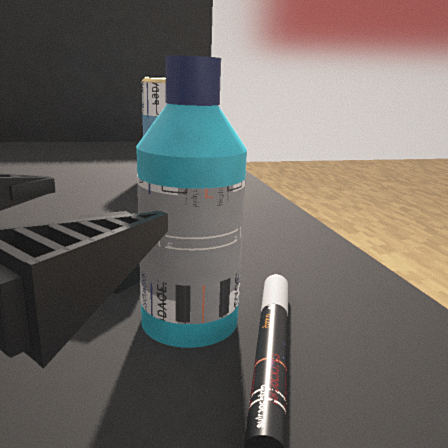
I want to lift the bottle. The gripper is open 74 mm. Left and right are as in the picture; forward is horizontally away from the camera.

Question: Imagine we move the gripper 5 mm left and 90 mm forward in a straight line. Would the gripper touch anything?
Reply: Yes
